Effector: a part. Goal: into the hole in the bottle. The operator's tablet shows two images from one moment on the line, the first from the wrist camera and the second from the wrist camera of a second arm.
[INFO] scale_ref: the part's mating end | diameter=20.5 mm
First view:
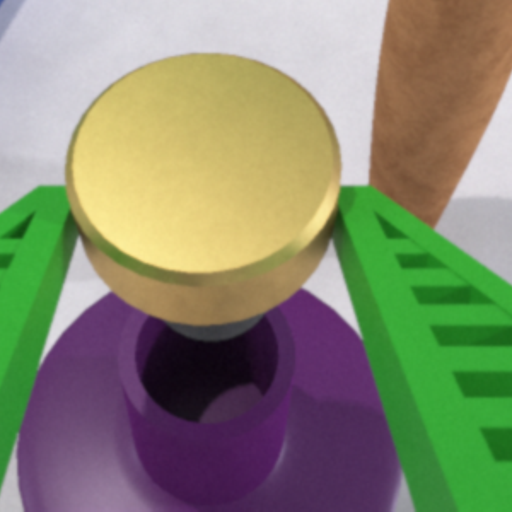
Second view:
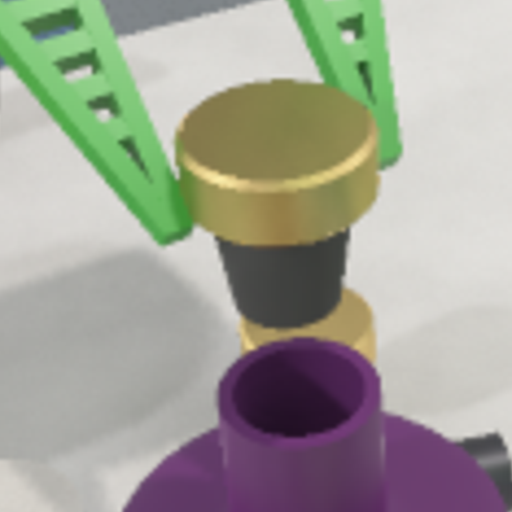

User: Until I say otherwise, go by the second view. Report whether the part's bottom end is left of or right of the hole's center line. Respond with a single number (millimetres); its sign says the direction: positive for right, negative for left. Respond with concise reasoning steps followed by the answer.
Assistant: Leading end at (287, 296), hole at (299, 391)
Gap along the axis ≈ 20.0 mm
Pushed straight in, it lands at (296, 395)
Its miss has a component of 3.4 px left
Scale that way ≈ 6.47 px/mm
Offset = 3.4 / 6.47 = 0.5 mm
So: -0.5

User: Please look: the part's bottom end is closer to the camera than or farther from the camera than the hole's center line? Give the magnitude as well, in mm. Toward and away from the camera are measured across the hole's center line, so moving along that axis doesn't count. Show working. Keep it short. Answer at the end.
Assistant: The second view: leading end at (287, 296), hole at (299, 391)
The first view: leading end at (211, 280), hole at (206, 352)
Let g be the gap along the axis, d the offset away from the second view's camera, and s the offset to the right in the second view
s ≈ -0.5 mm
In the second view it looks 14.2 mm out along the axis: 0.74 g + 0.67 d = 14.2
In the first view it looks 8.8 mm out along the axis: 0.41 g - 0.83 d + 0.37 s = 8.8
Solving: g = 20.0 mm, d = -0.9 mm
So: closer, 0.9 mm

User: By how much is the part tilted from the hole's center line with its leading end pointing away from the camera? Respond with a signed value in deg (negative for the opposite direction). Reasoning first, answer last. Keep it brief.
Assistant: Leading end at (287, 296)
20 mm back along its center line: (279, 185)
If it were straight, that would be at (278, 189)
The difference has a component of 4.0 px farther from the camera
At about 4.16 px/mm, that's 4.0 / 4.16 = 1.0 mm
Its tail end leans asin(1.0 / 20) = 3° that way, so its leading end points closer to the camera
So: -3

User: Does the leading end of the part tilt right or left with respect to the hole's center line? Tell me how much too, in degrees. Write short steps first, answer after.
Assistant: Leading end at (287, 296)
20 mm back along its center line: (279, 185)
If it were straight, that would be at (278, 189)
The difference has a component of 1.1 px right
At about 7.01 px/mm, that's 1.1 / 7.01 = 0.2 mm
Its tail end leans asin(0.2 / 20) = 1° that way, so its leading end points left
So: left, 1°
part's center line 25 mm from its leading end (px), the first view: (204, 177)
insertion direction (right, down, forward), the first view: [0.01, 0.63, 0.78]
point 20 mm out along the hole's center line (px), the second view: (290, 292)
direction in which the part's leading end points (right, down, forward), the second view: [0.01, 0.81, 0.59]
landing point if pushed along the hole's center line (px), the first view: (212, 347)
